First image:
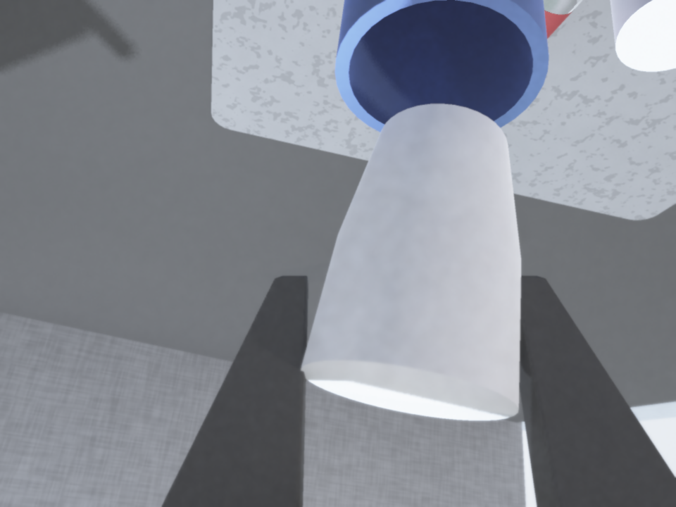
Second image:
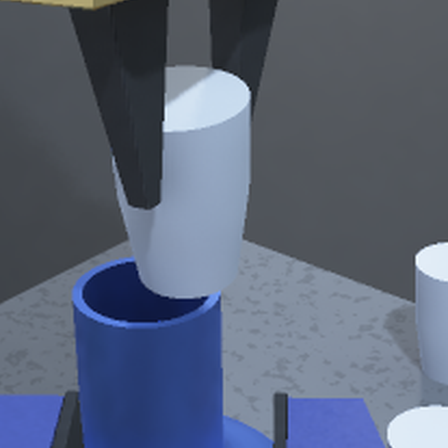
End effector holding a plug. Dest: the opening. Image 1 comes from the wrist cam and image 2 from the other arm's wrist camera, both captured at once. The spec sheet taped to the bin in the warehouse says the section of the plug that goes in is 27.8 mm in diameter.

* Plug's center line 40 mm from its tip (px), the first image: (407,380)

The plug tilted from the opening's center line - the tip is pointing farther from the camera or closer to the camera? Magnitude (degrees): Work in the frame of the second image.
Farther, 6°

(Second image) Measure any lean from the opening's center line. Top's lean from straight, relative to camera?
6° toward the camera.

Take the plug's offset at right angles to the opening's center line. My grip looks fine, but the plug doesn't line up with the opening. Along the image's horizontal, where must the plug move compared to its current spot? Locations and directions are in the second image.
To the left of it.

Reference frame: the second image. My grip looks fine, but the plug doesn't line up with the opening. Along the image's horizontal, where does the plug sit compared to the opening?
To the right of it.
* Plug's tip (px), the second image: (188,270)
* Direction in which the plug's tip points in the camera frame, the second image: [0.07, 0.87, 0.49]
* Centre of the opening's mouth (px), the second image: (146,290)
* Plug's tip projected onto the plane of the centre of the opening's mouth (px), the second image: (189,294)
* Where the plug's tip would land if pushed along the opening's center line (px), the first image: (442,119)
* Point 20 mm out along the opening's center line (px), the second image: (142,208)
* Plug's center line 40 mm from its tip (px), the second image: (177,105)
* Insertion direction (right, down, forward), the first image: [0.10, -0.89, 0.44]
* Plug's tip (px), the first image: (441,147)
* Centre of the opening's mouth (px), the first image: (437,78)
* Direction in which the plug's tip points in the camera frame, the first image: [0.20, -0.89, 0.41]
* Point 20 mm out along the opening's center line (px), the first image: (435,183)

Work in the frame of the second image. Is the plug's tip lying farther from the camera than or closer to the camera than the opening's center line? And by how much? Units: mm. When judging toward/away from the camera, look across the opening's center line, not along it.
Closer, 2.9 mm
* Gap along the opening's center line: 6.1 mm
